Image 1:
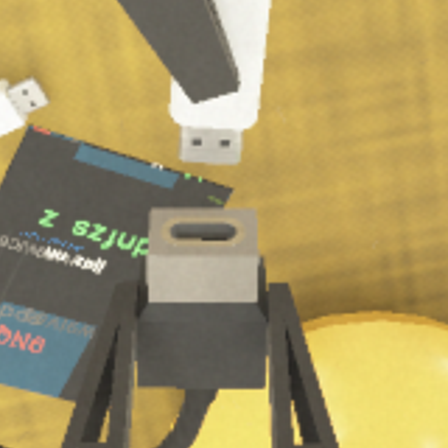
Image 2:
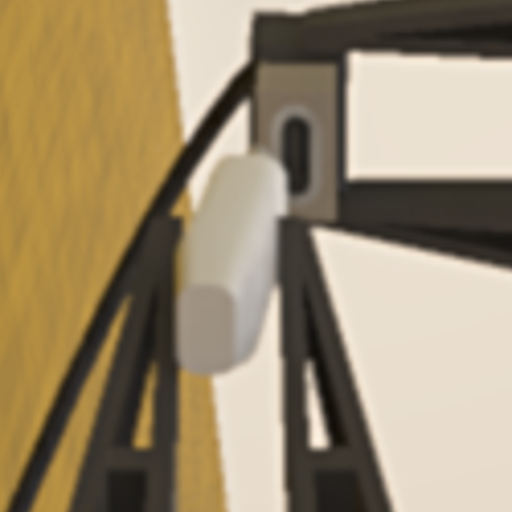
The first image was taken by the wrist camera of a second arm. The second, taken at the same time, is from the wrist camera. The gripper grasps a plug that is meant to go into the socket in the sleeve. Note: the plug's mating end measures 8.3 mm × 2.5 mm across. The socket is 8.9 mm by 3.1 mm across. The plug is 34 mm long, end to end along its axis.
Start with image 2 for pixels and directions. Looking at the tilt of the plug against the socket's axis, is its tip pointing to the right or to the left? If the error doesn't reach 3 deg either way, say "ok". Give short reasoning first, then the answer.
Tip at x=257, y=184
30 mm back along its center line: x=213, y=310
If it were straight, that would be at x=241, y=336
The difference has a component of 29.3 px to the left
At about 12.02 px/mm, that's 29.3 / 12.02 = 2.4 mm
Its rear end leans asin(2.4 / 30) = 5° that way, so its tip points to the right
Answer: Right
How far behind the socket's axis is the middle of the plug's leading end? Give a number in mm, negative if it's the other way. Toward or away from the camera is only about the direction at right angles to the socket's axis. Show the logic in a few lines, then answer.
Image 2: tip at x=257, y=184, socket at x=296, y=155
Image 1: tip at x=208, y=158, socket at x=203, y=231
Let g be the gap along the axis, d the offset away from image 2's camera, and s the offset to the right in image 2
s ≈ -3.7 mm
In image 2 it looks 3.1 mm out along the axis: 0.38 g + 0.92 d + 0.02 s = 3.1
In image 1 it looks 9.0 mm out along the axis: 0.72 g + 0.05 d - 0.69 s = 9.0
Solving: g = 9.0 mm, d = -0.3 mm
Answer: -0.3
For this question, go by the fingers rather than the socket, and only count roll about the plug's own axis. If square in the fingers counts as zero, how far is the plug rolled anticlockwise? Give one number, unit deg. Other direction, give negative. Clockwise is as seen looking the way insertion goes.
-1
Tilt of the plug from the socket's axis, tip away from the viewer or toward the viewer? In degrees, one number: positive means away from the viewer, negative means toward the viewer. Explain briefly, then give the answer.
If it were straight, the plug would be seen about 24° from end-on
It's seen about 21° from end-on
Its rear end leans 24 - 21 = 3° toward the viewer, so its tip points away from the viewer
Answer: +3
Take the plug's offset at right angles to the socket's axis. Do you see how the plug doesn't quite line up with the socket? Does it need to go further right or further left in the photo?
It needs to go further right.
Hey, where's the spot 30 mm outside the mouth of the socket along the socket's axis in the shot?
x=288, y=292
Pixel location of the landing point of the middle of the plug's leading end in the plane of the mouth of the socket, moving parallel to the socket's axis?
x=261, y=149
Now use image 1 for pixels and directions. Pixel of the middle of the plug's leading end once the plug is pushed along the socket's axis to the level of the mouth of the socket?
x=207, y=211
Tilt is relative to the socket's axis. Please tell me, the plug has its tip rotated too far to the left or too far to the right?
Too far to the left.
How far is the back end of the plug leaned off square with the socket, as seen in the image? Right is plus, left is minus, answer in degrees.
4°
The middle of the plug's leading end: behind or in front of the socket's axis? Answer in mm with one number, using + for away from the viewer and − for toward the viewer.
+3.7
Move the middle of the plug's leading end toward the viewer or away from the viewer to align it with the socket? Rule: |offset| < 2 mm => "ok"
Toward
